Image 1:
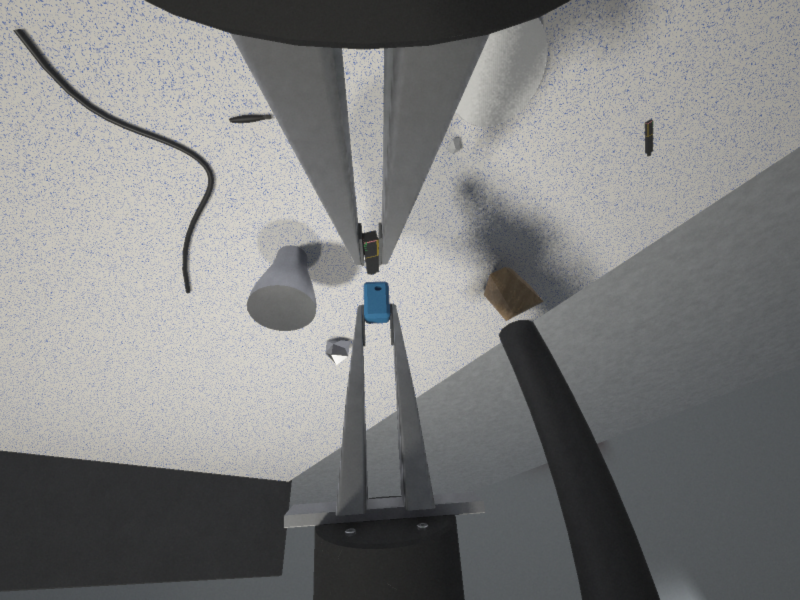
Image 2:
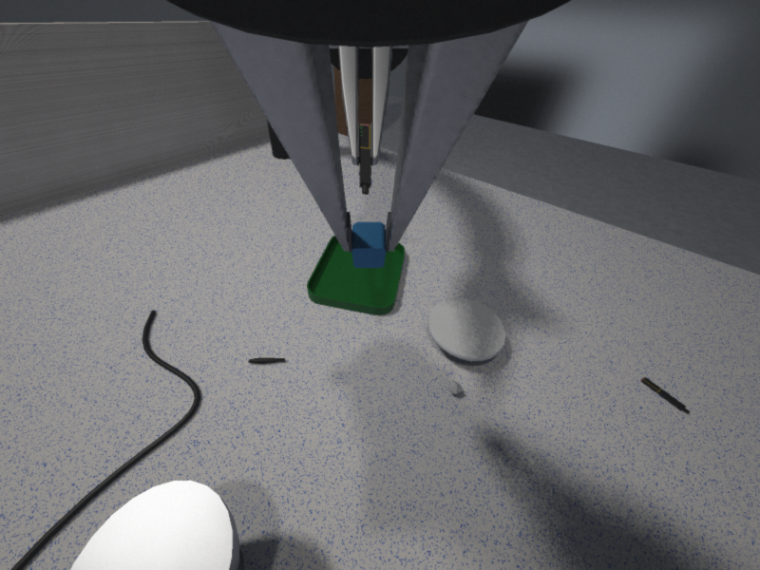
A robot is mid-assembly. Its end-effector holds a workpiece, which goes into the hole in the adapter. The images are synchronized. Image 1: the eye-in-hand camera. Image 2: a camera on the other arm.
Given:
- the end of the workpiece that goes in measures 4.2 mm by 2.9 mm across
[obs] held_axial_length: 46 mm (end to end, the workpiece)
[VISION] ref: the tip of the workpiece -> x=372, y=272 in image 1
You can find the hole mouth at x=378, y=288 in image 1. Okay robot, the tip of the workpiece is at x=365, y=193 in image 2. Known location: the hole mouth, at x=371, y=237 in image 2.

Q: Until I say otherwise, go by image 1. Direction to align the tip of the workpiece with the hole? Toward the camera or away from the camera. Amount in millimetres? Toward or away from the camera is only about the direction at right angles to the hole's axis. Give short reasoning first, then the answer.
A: Image 1: leading end at x=372, y=272, hole at x=378, y=288
Image 2: leading end at x=365, y=193, hole at x=371, y=237
Let g be the gap along the axis, d the offset away from image 1's camera, and s the offset to the right in image 1
s ≈ -3.2 mm
In image 1 it looks 8.8 mm out along the axis: 0.35 g + 0.94 d + 0.02 s = 8.8
In image 2 it looks 25.5 mm out along the axis: 0.89 g - 0.46 d + 0.01 s = 25.5
Solving: g = 28.1 mm, d = -1.0 mm
=> away, 1.0 mm
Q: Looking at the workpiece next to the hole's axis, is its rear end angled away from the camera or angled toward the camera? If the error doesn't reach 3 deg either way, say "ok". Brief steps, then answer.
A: If it were straight, the workpiece would be seen about 23° from end-on
It's seen about 19° from end-on
Its rear end leans 23 - 19 = 4° toward the camera, so its leading end points away from the camera
=> toward
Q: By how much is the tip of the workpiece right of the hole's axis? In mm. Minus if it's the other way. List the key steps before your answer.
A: Leading end at x=372, y=272, hole at x=378, y=288
Gap along the axis ≈ 28.2 mm
Pushed straight in, it lands at x=373, y=289
Its miss has a component of 5.0 px left
Scale that way ≈ 1.55 px/mm
Offset = 5.0 / 1.55 = 3.2 mm
=> -3.2
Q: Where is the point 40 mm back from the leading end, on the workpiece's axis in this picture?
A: x=370, y=242
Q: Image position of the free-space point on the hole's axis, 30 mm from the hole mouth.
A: x=378, y=269
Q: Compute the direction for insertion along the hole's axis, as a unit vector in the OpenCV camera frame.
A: [-0.03, 0.33, 0.94]
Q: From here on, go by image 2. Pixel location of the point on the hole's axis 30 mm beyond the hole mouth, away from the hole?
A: x=371, y=191
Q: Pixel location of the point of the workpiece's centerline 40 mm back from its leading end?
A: x=364, y=135
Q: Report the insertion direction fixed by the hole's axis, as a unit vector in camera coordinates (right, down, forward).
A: [0.00, 0.94, -0.33]
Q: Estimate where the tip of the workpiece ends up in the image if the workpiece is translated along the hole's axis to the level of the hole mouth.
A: x=365, y=236
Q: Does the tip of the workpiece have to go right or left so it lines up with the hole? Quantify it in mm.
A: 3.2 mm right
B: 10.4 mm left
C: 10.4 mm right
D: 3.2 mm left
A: A
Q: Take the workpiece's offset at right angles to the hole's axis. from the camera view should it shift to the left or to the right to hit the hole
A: to the right
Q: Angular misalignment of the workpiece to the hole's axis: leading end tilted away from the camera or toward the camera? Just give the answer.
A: away
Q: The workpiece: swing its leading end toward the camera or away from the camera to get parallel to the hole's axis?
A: toward
